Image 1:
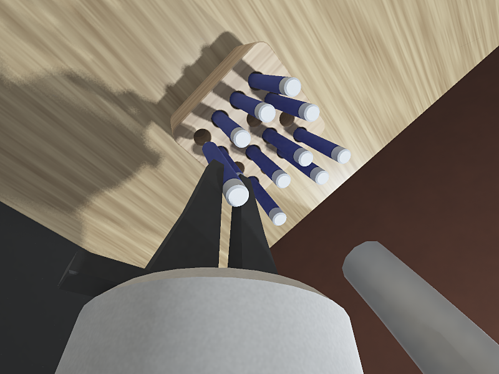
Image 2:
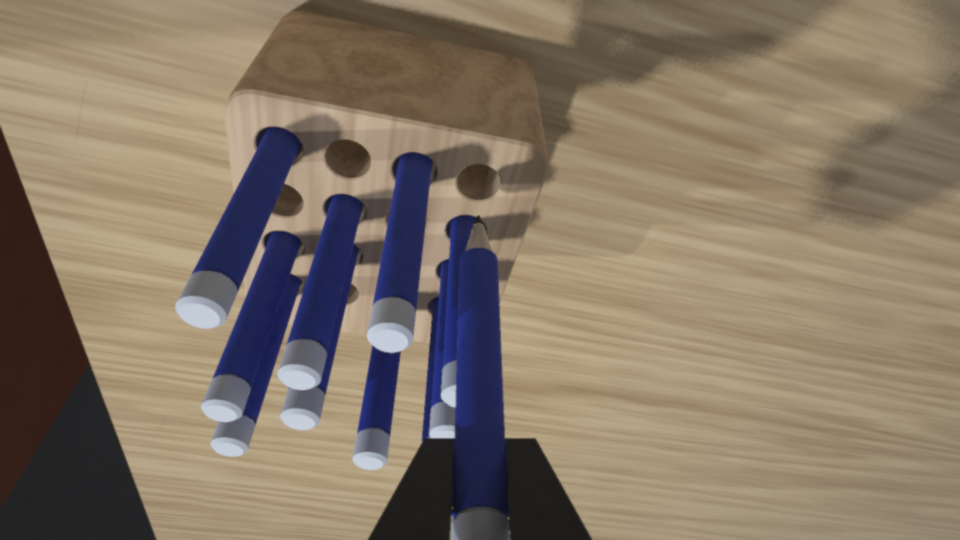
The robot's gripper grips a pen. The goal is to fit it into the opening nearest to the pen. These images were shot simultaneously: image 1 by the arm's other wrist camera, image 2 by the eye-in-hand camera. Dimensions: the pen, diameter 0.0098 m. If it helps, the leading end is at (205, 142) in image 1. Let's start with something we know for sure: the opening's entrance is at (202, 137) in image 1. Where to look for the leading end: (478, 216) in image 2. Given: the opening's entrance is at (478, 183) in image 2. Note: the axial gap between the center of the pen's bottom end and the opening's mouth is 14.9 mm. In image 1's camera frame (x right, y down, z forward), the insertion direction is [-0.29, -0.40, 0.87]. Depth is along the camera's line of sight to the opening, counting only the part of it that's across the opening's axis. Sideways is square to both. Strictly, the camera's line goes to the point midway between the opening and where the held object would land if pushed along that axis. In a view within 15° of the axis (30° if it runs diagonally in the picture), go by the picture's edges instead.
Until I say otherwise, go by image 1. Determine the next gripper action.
It's lined up and straight, so slide it straight in.
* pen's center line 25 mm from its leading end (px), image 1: (211, 152)
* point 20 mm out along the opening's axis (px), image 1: (206, 144)
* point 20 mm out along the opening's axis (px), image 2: (478, 227)
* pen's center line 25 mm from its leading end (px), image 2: (478, 281)
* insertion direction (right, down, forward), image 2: [0.00, -0.70, 0.71]
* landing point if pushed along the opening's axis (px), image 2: (478, 184)
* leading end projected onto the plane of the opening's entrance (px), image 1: (202, 137)

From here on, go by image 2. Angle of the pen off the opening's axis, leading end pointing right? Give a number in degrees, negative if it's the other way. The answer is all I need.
0

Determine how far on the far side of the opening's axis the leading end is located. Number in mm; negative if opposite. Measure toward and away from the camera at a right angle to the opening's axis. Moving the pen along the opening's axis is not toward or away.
0
